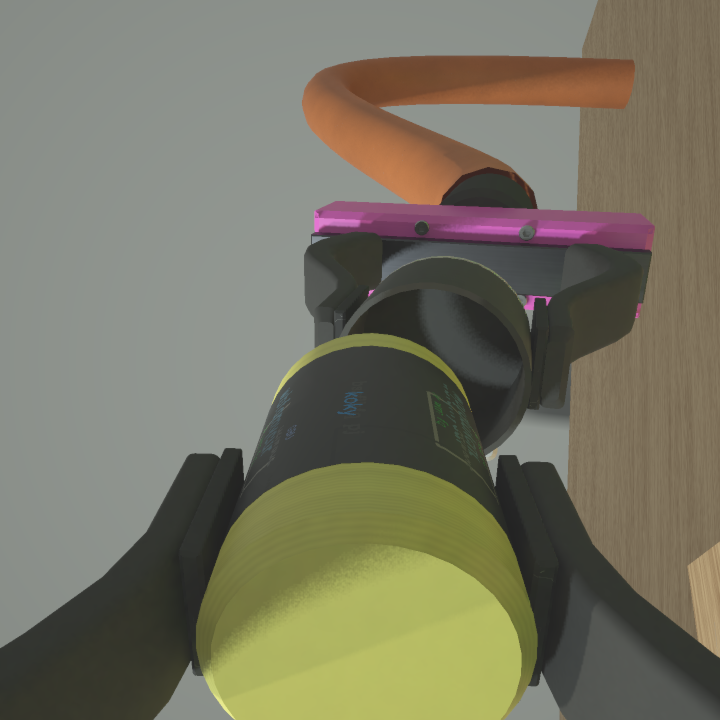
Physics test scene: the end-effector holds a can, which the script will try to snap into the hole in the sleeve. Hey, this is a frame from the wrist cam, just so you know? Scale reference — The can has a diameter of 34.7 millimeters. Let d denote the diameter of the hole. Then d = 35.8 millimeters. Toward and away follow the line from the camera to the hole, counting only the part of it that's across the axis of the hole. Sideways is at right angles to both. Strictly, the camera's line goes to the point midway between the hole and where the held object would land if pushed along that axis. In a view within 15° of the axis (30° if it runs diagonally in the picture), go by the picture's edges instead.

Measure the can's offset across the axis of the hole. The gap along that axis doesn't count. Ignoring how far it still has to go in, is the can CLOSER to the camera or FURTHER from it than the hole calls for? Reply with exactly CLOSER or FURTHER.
FURTHER
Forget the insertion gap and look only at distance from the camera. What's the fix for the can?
Move it toward the camera.
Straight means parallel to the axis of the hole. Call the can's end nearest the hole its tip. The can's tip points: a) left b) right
a
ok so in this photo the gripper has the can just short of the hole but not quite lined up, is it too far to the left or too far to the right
too far to the left
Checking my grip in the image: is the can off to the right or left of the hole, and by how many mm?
Left, 6.6 mm
